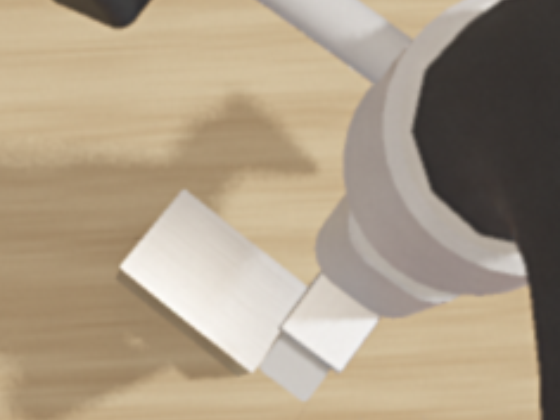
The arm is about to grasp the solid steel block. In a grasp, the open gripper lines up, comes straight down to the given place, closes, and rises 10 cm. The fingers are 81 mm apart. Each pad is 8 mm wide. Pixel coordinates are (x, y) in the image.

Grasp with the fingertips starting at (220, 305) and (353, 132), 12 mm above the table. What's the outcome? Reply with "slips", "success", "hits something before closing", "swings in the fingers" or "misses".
hits something before closing
